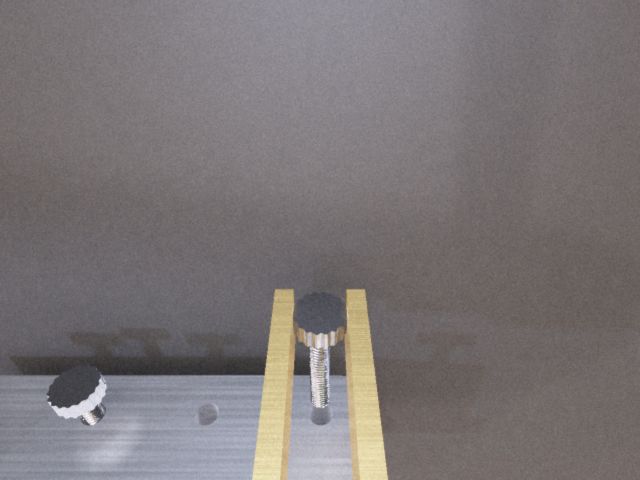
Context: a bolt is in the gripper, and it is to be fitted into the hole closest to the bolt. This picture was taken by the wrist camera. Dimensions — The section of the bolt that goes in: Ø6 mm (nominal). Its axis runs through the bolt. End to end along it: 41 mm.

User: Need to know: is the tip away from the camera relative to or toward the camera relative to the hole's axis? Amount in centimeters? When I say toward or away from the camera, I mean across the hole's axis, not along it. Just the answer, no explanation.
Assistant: Away, 0.26 cm

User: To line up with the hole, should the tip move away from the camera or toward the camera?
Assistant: Toward

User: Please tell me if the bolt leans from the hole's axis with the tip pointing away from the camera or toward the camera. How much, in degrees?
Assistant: 0.0 degrees

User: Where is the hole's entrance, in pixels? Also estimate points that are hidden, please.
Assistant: (320, 414)

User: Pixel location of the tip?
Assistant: (319, 399)

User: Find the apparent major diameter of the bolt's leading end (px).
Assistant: 18 px

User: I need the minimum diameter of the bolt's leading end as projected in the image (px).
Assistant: 17 px

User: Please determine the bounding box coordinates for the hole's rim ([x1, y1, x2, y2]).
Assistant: [309, 403, 332, 425]

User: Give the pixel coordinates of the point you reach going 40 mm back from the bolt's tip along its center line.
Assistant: (319, 315)

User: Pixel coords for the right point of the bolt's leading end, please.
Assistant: (329, 399)

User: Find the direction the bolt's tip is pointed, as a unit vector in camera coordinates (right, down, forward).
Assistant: [0.00, 0.78, 0.62]

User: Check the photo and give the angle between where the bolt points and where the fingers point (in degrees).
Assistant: 90.0 degrees

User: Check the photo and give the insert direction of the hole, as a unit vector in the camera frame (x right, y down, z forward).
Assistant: [0.00, 0.78, 0.62]

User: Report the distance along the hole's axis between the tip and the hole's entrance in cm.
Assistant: 0.39 cm

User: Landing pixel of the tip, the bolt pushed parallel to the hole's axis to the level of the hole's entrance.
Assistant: (319, 406)

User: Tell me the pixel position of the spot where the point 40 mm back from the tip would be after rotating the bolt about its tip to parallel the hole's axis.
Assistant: (319, 315)
